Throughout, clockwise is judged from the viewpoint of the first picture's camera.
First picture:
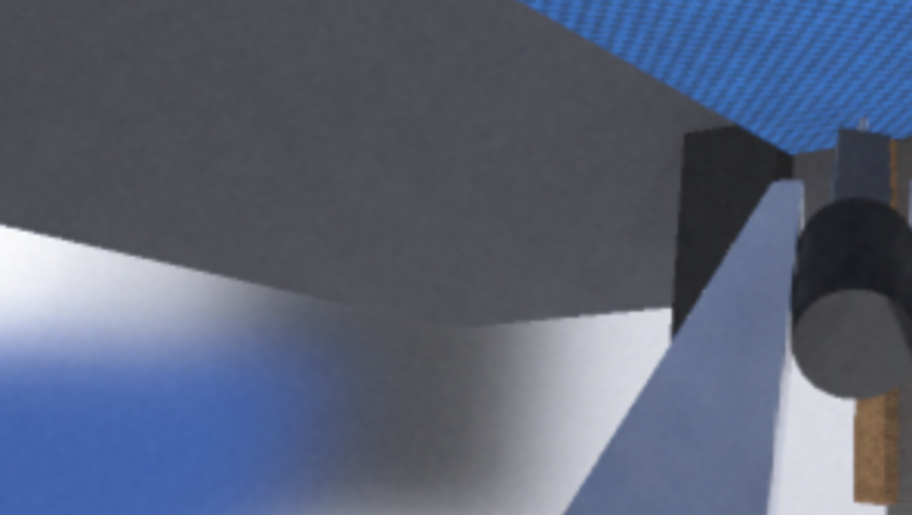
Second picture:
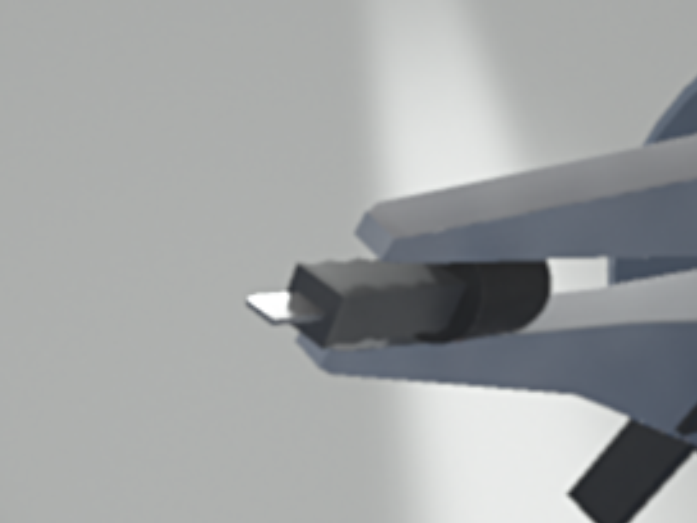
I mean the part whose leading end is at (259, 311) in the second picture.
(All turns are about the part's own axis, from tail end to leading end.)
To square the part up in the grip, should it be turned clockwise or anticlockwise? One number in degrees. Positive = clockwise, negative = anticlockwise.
-9
